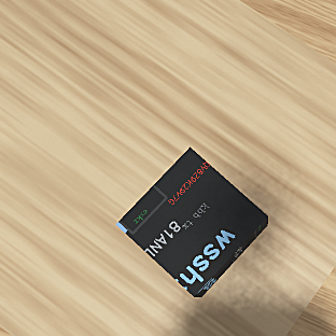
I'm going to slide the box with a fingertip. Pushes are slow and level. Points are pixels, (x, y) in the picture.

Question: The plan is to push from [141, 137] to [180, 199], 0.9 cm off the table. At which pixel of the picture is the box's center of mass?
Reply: [196, 225]

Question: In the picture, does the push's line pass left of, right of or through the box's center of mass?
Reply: Through it

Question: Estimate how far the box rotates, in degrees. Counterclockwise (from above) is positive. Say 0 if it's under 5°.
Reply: 0
